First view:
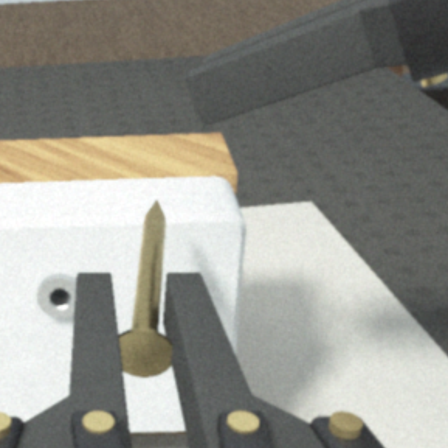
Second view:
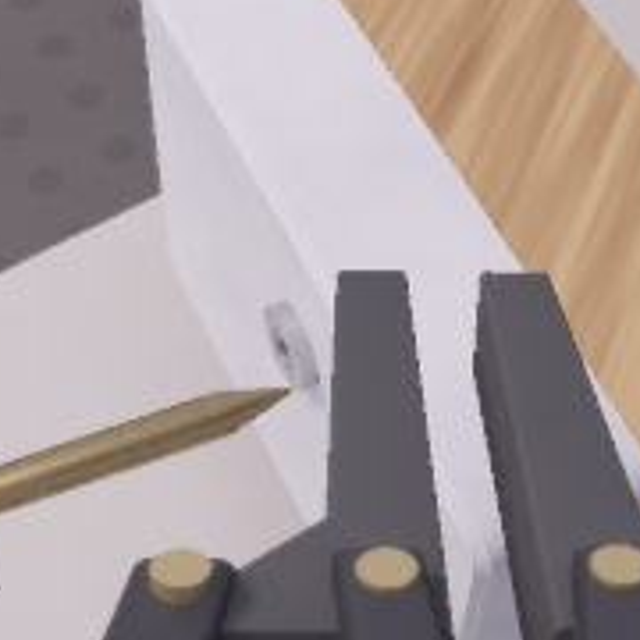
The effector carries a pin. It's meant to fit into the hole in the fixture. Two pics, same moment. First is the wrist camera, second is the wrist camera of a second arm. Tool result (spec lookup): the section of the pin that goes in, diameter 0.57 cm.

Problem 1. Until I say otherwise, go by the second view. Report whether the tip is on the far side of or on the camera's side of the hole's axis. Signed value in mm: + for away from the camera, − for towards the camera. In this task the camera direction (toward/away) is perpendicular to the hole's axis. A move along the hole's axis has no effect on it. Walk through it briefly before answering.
The second view: tip at (291, 390), hole at (282, 349)
The first view: tip at (156, 200), hole at (59, 298)
Let g be the gap along the axis, d the offset away from the second view's camera, and s the offset downward in the second view
s ≈ 5.3 mm
In the second view it looks 0.8 mm out along the axis: 0.98 g + 0.22 d = 0.8
In the first view it looks -25.5 mm out along the axis: 0.54 g + 0.77 d + 0.36 s = -25.5
Solving: g = 10.5 mm, d = -42.9 mm
Answer: -42.9

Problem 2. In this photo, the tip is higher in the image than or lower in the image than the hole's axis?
Lower

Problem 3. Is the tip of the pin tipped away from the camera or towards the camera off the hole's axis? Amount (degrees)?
10° towards

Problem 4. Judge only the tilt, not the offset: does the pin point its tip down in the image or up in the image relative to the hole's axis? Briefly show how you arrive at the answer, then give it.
Tip at (291, 390)
30 mm back along its center line: (51, 471)
If it were straight, that would be at (54, 483)
The difference has a component of 11.1 px up in the image
At about 8.56 px/mm, that's 11.1 / 8.56 = 1.3 mm
Its tail end leans asin(1.3 / 30) = 2° that way, so its tip points down in the image
Answer: Down
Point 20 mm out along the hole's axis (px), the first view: (57, 339)
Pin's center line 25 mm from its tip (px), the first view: (151, 261)
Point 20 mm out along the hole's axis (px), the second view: (156, 399)
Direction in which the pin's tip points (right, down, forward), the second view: [0.94, -0.32, 0.05]
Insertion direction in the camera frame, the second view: [0.91, -0.35, 0.23]
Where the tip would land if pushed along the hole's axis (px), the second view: (370, 358)
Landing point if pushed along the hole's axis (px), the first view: (153, 183)
